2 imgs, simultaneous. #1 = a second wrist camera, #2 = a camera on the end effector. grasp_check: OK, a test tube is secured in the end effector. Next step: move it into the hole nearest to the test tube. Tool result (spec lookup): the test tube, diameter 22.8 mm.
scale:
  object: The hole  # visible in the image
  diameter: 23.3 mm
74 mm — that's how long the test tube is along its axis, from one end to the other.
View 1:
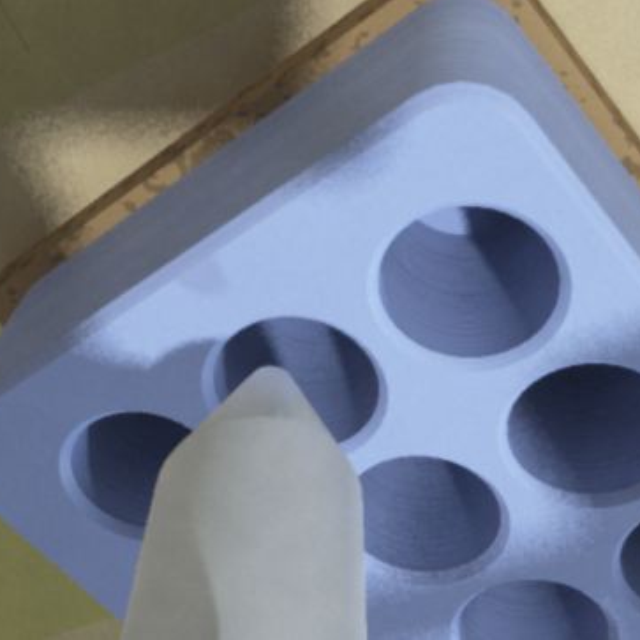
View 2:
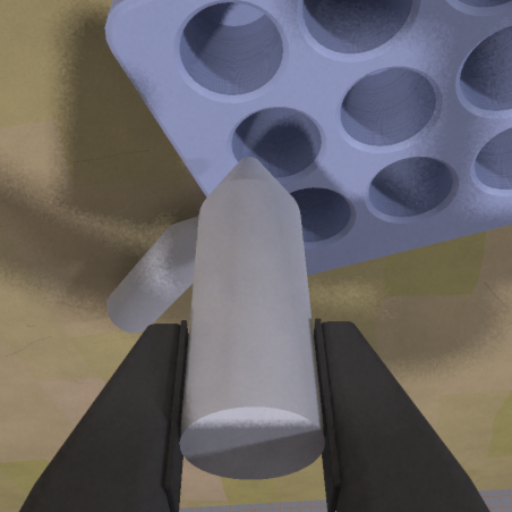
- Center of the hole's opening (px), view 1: (294, 391)
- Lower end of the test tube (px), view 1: (270, 384)
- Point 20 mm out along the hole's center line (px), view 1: (270, 500)
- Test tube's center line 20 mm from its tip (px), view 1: (259, 497)
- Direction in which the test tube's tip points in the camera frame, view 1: [0.00, -0.43, 0.90]
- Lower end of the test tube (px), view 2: (249, 166)
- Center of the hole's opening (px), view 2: (276, 148)
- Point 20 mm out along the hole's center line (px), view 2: (279, 203)
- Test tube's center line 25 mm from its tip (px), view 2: (250, 233)
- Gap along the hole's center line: 7.0 mm
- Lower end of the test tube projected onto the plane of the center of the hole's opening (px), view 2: (249, 147)
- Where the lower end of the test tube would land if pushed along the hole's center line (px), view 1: (279, 350)

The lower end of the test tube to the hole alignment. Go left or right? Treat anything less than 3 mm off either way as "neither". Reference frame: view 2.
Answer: Right

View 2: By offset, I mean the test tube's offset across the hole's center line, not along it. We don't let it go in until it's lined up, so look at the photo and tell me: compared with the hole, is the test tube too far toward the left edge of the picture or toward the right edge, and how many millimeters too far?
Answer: Toward the left edge, 7.1 mm

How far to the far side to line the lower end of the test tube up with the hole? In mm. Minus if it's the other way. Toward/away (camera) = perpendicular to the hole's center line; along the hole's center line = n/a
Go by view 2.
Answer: 0.4

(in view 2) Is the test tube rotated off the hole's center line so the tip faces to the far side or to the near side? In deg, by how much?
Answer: 6 deg to the far side
